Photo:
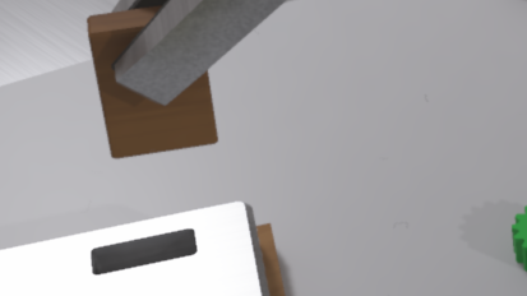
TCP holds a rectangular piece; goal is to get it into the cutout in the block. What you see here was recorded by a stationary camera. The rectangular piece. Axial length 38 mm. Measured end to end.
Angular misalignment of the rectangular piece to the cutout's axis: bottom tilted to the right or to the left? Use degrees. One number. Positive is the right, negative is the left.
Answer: -3.6
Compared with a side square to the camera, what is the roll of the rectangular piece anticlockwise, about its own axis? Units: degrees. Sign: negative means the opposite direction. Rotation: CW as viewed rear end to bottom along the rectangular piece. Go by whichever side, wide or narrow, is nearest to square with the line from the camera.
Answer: -1.4
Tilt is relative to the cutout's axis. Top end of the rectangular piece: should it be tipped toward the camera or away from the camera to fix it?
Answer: toward
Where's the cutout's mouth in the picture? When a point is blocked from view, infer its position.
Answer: [143, 251]
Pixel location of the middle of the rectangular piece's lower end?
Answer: [164, 142]
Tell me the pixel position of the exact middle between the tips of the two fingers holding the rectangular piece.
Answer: [133, 64]
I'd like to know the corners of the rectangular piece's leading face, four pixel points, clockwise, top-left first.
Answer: [113, 140], [212, 125], [215, 143], [114, 159]
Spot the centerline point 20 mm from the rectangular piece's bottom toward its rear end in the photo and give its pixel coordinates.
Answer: [153, 77]
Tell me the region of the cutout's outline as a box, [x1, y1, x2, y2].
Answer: [89, 226, 198, 277]
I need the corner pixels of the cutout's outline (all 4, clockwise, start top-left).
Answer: [89, 248], [194, 226], [198, 254], [91, 277]
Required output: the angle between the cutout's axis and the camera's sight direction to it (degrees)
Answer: 47.4 degrees
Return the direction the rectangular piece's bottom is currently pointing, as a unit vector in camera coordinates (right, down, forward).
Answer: [0.01, 0.82, 0.57]
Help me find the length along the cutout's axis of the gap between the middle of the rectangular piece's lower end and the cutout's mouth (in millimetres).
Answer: 35 mm
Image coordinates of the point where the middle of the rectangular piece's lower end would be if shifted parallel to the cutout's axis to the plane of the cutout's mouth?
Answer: [189, 241]
